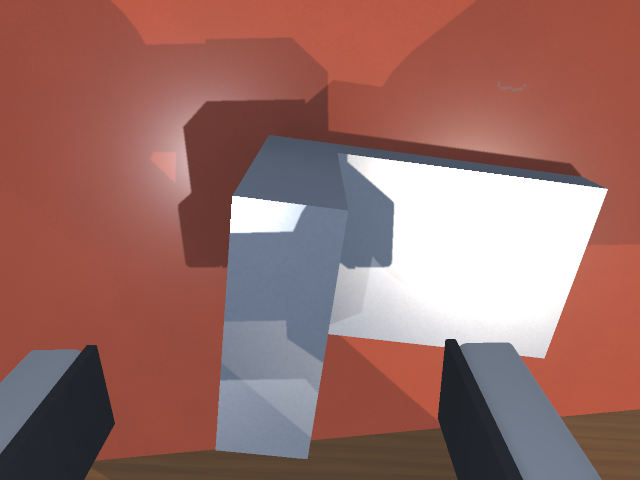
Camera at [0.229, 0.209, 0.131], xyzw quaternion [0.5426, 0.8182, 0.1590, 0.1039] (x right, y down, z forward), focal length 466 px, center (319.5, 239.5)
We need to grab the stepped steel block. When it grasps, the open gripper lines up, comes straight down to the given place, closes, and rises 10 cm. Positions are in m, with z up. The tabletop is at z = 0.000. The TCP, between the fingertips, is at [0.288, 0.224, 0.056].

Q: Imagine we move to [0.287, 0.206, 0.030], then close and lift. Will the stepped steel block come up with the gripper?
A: Yes.

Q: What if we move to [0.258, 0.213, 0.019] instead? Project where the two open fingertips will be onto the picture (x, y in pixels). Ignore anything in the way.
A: [157, 182] and [424, 177]

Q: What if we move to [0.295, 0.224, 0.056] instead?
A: [98, 412] and [422, 407]

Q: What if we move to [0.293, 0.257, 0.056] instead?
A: [253, 453] and [564, 448]

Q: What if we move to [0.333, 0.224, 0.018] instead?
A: [125, 411] and [340, 408]

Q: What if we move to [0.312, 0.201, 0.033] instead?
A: [36, 367] and [294, 363]

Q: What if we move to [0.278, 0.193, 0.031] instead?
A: [29, 237] and [316, 232]

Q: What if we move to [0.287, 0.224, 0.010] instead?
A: [175, 276] and [403, 272]
